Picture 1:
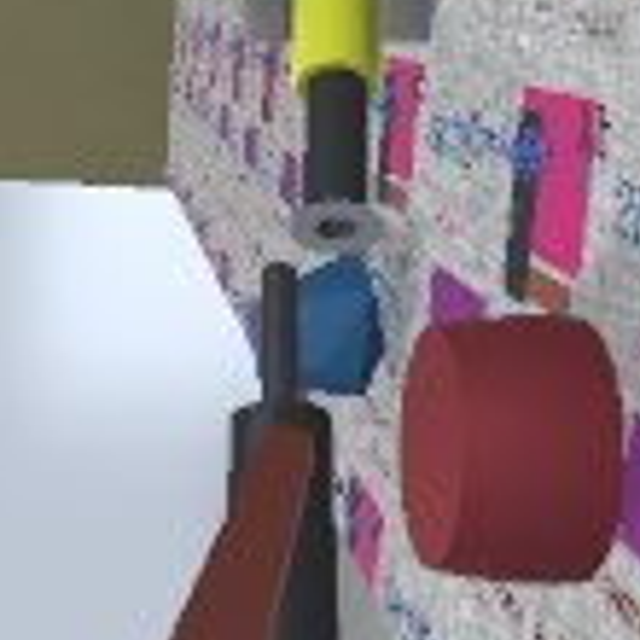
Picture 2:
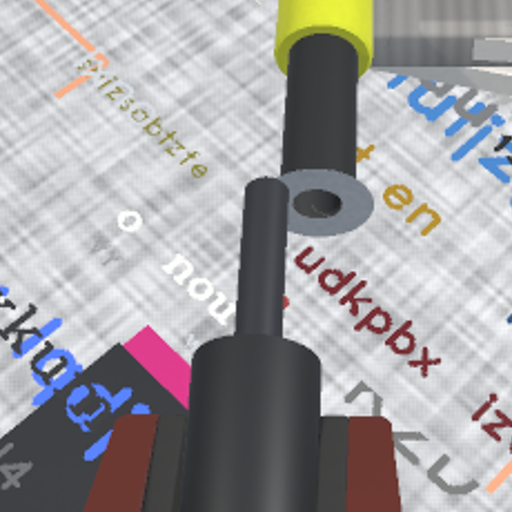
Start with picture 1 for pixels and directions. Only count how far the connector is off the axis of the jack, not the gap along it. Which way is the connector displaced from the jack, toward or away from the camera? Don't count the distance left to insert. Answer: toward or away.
away

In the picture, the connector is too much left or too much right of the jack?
Too much left

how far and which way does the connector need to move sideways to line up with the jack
6 mm right

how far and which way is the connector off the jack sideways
6 mm left

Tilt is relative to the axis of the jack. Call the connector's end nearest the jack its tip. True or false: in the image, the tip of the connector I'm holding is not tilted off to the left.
False

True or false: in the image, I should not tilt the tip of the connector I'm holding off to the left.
True
